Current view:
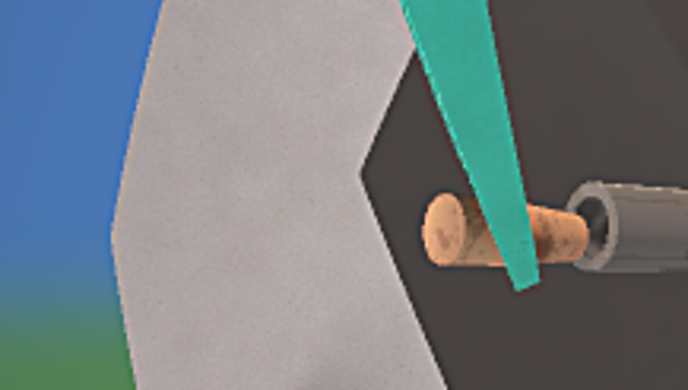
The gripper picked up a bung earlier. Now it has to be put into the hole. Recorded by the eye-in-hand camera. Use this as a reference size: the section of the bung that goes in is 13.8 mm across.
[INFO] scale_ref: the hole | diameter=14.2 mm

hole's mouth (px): (589, 226)
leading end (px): (571, 237)
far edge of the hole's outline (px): (571, 226)
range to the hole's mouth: 22.3 cm
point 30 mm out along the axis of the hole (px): (477, 223)
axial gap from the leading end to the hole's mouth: 3.0 mm
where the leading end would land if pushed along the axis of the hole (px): (582, 237)
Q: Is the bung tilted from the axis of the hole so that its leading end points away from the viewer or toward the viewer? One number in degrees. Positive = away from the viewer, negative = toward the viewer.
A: 6
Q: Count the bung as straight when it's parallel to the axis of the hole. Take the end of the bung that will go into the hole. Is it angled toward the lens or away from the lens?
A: Away from the lens
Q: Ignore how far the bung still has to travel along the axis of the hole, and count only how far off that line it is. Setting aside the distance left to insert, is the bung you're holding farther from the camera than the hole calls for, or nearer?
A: Farther
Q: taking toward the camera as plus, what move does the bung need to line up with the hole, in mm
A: +2.6 mm
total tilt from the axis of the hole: 6 deg
